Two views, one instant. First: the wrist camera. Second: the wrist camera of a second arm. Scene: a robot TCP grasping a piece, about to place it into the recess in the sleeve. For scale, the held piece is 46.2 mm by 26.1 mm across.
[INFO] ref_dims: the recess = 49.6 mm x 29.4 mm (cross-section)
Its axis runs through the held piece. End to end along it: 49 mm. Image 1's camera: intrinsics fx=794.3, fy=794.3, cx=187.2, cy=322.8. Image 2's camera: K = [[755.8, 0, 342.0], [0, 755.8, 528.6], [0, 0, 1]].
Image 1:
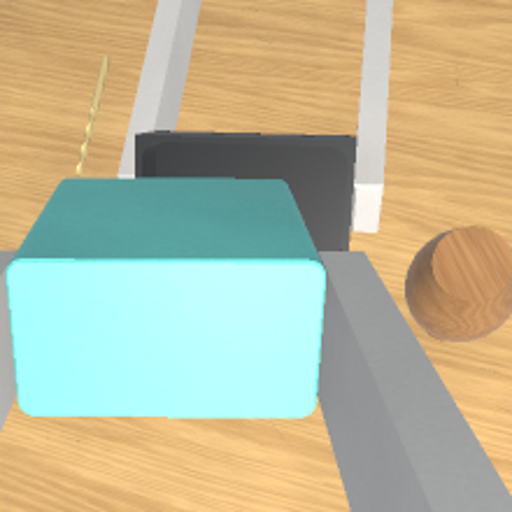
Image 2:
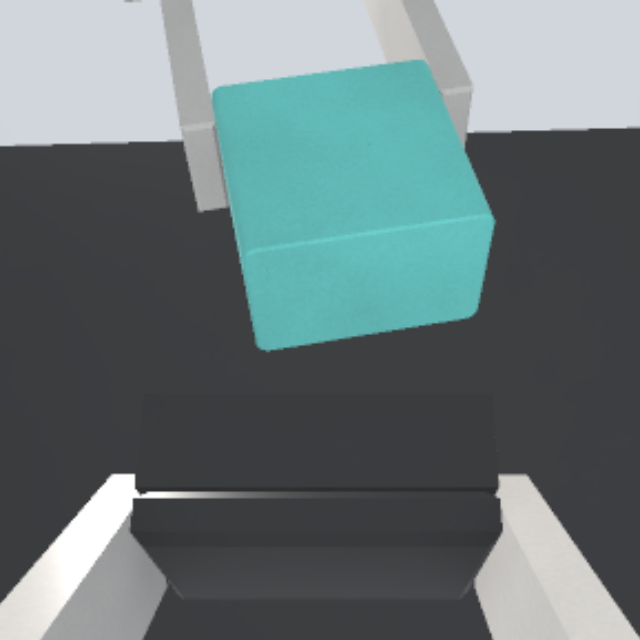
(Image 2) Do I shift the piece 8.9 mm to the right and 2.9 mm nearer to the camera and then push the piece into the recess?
No. That move goes the wrong way. Swing the piece's tail end 11° to the right and 8° nearer to the camera, pivoting on its leading end. Move the piece 8.9 mm to the left and 2.9 mm nearer to the camera. Then push it straight in.
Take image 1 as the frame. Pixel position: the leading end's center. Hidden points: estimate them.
[173, 240]
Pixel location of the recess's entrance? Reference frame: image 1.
[240, 206]
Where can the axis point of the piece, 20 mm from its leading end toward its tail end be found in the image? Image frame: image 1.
[171, 275]
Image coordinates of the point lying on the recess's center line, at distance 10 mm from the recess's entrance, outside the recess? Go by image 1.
[234, 212]
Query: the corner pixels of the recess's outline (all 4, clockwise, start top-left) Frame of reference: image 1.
[141, 141], [349, 147], [340, 272], [141, 260]
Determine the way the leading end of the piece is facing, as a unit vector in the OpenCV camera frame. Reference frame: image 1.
[0.01, -0.41, 0.91]
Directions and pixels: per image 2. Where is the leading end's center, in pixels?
[369, 288]
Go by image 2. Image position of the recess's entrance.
[320, 442]
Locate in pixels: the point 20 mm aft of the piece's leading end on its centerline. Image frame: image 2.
[348, 217]
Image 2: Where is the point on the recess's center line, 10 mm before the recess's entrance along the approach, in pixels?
[321, 391]
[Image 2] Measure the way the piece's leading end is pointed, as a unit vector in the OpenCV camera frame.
[0.20, 0.86, -0.46]
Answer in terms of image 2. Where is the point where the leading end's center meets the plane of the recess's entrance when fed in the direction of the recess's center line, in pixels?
[372, 449]
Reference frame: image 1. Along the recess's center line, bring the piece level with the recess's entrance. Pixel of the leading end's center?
[204, 216]
